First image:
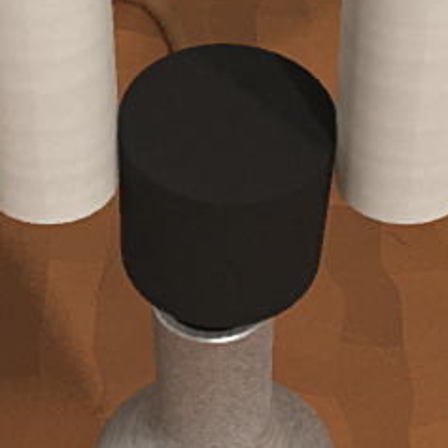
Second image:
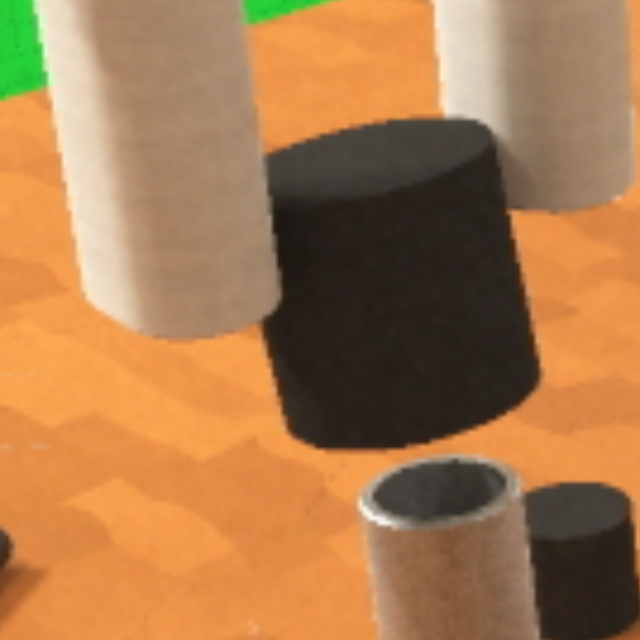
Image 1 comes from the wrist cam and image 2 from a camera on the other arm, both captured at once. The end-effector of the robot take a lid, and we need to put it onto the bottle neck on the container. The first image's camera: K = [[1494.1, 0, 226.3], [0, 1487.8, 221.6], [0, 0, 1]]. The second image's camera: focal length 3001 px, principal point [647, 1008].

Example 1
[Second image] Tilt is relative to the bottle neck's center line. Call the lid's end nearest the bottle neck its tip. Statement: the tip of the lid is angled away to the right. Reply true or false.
true

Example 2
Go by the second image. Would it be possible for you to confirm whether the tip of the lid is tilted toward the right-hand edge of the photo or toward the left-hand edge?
It is tilted toward the right-hand edge.

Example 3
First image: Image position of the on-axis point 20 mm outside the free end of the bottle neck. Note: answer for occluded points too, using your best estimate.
[212, 124]

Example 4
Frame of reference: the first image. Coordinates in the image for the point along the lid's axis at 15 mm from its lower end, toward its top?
[227, 129]

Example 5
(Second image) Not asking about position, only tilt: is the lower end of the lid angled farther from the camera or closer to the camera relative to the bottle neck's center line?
Closer

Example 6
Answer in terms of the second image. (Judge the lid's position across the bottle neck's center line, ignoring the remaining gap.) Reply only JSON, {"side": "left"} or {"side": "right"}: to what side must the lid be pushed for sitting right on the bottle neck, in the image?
{"side": "right"}

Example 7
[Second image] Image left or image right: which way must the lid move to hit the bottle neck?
Image right

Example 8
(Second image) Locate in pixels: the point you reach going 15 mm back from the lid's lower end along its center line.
[363, 177]

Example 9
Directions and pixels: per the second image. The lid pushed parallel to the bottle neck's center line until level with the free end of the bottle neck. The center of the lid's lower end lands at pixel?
[426, 490]

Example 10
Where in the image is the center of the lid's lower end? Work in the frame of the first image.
[220, 248]

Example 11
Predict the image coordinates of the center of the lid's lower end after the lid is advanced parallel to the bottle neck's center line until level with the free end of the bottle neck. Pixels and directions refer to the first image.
[220, 298]

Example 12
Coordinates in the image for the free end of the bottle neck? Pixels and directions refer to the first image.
[212, 294]

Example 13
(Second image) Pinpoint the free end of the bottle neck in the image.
[439, 489]

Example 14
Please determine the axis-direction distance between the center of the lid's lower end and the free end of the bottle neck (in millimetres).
6 mm

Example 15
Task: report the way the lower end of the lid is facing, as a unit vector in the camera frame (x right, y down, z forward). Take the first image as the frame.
[-0.04, 0.63, 0.77]

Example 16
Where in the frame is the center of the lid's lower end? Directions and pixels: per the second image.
[414, 401]

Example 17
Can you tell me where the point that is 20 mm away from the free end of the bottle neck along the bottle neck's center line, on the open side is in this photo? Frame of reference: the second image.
[401, 199]

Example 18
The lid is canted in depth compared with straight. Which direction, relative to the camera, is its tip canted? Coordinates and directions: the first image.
Away from the camera

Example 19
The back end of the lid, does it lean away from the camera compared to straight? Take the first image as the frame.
No
